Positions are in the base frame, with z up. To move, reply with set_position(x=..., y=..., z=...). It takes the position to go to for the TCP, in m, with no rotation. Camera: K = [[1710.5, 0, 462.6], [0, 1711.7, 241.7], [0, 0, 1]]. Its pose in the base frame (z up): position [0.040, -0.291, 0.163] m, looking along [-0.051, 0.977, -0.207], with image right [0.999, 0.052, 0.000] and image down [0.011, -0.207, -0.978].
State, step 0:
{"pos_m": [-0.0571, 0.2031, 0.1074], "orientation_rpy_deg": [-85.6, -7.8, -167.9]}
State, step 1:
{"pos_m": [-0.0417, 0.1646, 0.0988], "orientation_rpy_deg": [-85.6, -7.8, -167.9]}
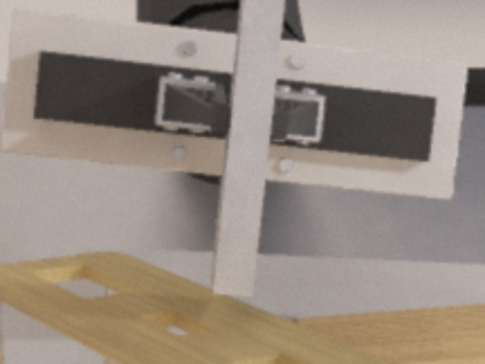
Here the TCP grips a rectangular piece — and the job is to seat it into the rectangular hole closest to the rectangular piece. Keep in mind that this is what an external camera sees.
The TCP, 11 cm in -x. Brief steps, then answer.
Now at [-0.0417, 0.1646, 0.0988]
Move by [-0.1100, 0.0000, 0.0000]
x: -0.0417 - 0.1100 = -0.1517
y: 0.1646 + 0.0000 = 0.1646
z: 0.0988 + 0.0000 = 0.0988
Answer: set_position(x=-0.1517, y=0.1646, z=0.0988)
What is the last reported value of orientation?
[-85.6, -7.8, -167.9]
